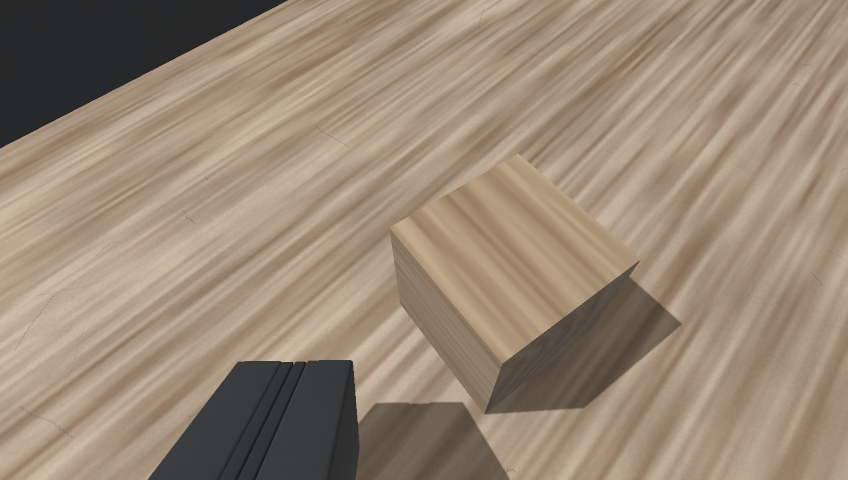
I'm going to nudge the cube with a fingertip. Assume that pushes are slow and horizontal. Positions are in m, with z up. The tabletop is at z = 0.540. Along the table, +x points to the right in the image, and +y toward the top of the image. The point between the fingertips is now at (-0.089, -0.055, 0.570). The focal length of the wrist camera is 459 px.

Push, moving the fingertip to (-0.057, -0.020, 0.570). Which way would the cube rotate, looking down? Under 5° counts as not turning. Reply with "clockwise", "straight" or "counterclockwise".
clockwise

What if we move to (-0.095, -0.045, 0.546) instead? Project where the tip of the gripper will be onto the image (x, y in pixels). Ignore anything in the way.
(307, 392)
